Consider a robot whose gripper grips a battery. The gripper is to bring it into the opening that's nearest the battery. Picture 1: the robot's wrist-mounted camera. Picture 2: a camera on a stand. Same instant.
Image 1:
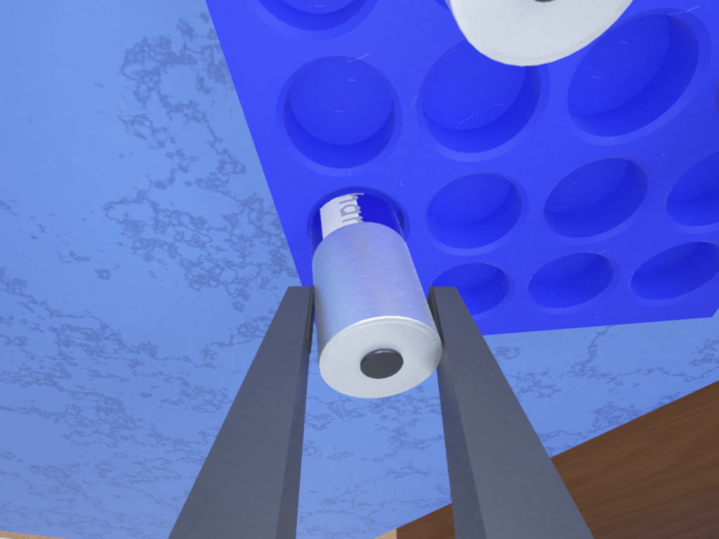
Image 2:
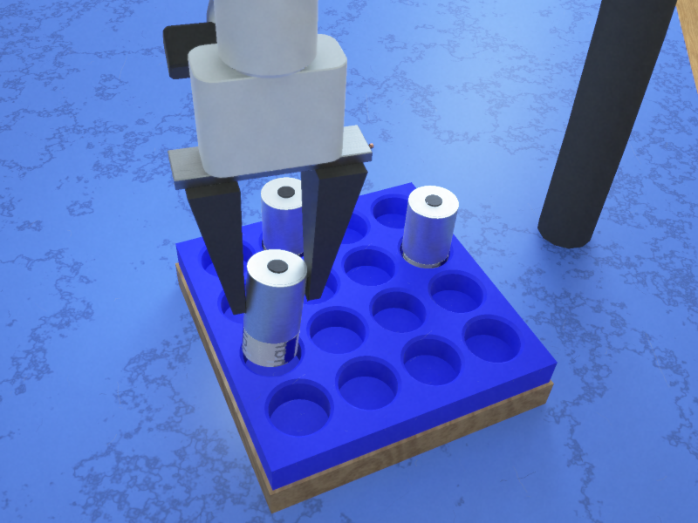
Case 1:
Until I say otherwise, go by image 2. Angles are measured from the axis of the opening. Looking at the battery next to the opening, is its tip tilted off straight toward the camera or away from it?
Its tip is tilted off toward the camera.
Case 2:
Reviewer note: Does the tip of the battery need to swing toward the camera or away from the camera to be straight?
The tip needs to swing 7° away from the camera.
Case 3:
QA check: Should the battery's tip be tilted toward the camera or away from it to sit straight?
The tip should be tilted 7° away from the camera.
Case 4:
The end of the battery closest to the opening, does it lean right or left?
It leans left.
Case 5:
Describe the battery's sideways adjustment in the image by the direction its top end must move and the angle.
Left, 6°
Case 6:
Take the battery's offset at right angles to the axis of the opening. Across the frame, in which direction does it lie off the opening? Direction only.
left
